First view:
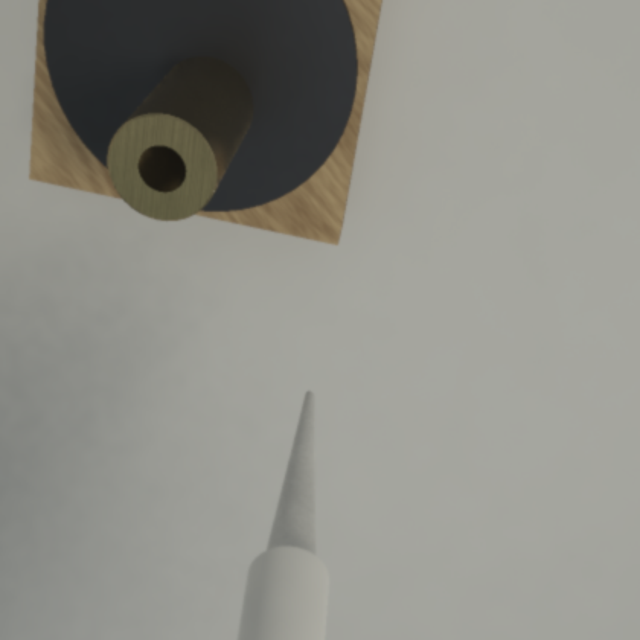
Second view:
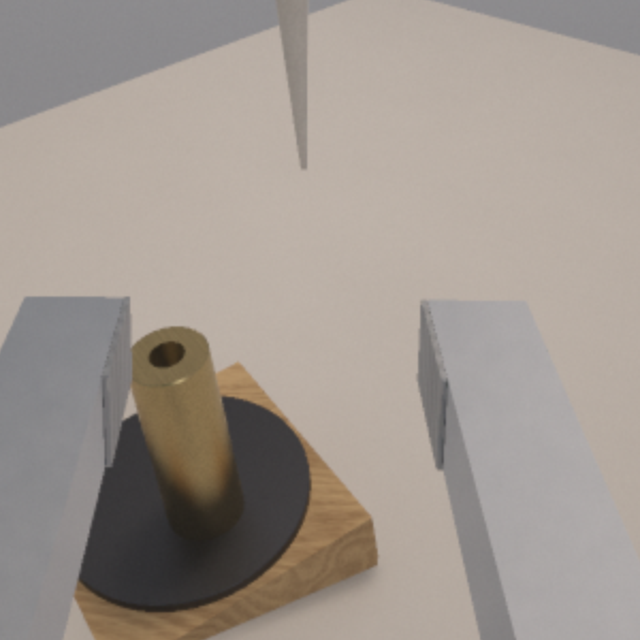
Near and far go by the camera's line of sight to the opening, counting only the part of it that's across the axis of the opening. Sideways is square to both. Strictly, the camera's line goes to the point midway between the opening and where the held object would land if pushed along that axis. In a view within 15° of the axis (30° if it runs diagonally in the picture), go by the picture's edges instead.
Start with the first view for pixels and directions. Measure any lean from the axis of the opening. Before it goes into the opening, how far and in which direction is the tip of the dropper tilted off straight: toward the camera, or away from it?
3° toward the camera
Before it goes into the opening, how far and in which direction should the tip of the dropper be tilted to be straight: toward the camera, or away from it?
3° away from the camera
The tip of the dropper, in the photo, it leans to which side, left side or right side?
left
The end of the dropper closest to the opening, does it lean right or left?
It leans left.
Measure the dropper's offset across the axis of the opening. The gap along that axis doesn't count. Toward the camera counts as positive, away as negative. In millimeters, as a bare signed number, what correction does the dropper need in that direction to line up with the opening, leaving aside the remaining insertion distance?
9.1
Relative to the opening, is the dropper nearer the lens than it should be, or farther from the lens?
Farther
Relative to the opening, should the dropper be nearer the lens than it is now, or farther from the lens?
Nearer
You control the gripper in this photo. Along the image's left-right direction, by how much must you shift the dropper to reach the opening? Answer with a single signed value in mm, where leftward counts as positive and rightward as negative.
+37.7 mm
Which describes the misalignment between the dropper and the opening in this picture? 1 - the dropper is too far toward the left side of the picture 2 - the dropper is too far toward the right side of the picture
2
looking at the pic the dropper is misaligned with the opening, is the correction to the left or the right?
to the left
